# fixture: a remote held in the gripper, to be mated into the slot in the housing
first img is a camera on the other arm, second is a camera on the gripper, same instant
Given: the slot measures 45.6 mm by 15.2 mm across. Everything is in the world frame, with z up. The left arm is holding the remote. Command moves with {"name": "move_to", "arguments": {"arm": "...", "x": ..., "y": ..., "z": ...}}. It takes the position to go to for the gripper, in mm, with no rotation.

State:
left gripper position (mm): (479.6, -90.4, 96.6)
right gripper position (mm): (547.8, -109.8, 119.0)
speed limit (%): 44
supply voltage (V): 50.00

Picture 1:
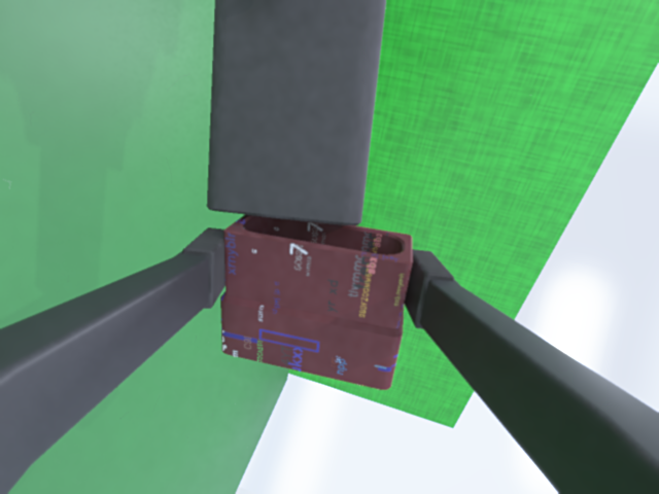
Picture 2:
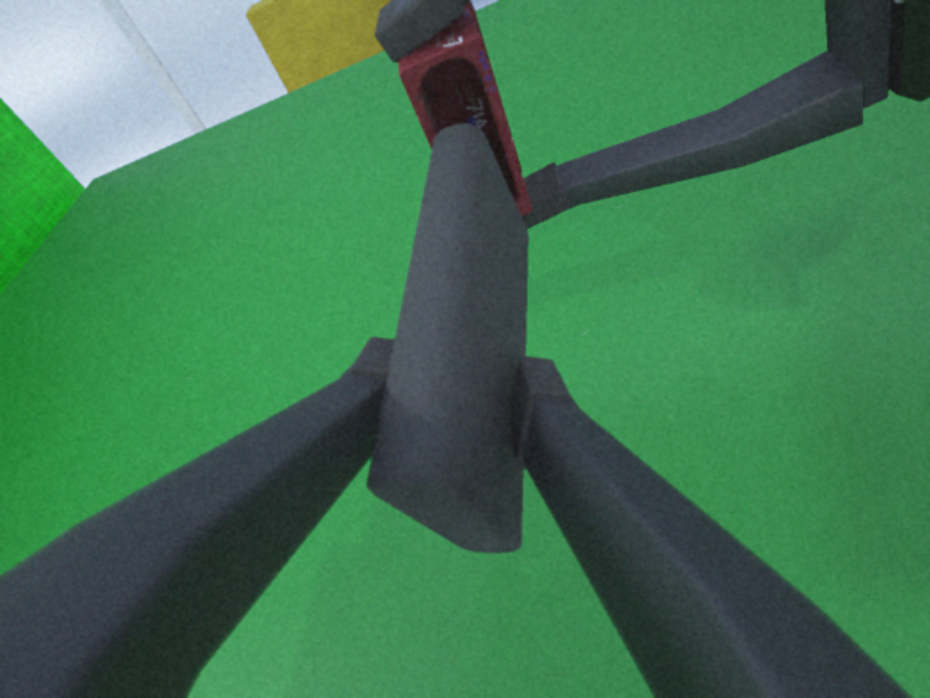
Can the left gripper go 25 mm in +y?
{"name": "move_to", "arguments": {"arm": "left", "x": 479.6, "y": -65.4, "z": 96.6}}
